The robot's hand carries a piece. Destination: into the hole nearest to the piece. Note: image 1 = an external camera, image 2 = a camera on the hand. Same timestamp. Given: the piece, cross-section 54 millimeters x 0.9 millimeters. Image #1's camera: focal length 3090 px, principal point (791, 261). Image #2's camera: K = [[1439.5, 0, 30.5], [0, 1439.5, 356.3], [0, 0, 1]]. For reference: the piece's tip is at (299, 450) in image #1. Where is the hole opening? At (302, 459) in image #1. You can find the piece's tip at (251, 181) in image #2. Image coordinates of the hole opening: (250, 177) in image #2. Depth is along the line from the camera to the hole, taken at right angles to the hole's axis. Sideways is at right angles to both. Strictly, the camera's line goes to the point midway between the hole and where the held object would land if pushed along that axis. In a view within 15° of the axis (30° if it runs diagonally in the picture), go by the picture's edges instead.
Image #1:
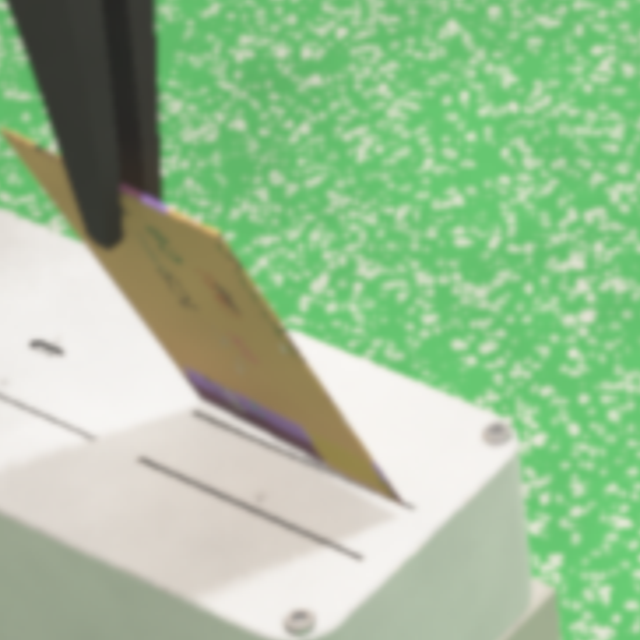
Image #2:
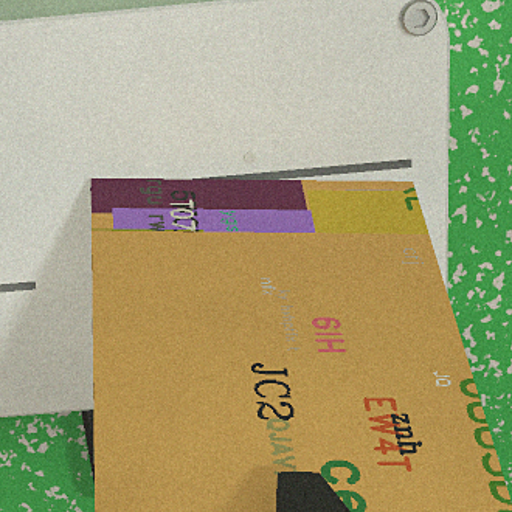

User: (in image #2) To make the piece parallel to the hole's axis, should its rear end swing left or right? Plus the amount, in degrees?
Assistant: right, 12°
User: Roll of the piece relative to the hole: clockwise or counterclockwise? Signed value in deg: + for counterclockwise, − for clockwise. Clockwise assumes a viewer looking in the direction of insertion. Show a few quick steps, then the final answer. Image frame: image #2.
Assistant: Across its tip, its midline runs from (99, 179) to (403, 182)
Matched to the hole, that would run from (99, 191) to (405, 171)
So it's rolled about 5° clockwise
So: -5
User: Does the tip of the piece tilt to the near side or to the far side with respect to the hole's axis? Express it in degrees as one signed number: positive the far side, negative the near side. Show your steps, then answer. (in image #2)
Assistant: Tip at (251, 181)
50 mm back along its center line: (282, 380)
If it were straight, that would be at (303, 269)
The difference has a component of 94.9 px to the far side
At about 6.68 px/mm, that's 94.9 / 6.68 = 14.2 mm
Its rear end leans asin(14.2 / 50) = 16° that way, so its tip points to the near side
So: -16
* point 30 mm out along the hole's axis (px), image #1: (282, 336)
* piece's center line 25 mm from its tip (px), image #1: (248, 378)
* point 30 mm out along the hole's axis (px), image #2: (278, 225)
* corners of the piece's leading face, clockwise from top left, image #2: (99, 177), (404, 180), (403, 185), (99, 181)
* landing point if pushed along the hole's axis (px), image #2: (249, 178)
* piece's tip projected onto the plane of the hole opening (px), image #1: (301, 459)
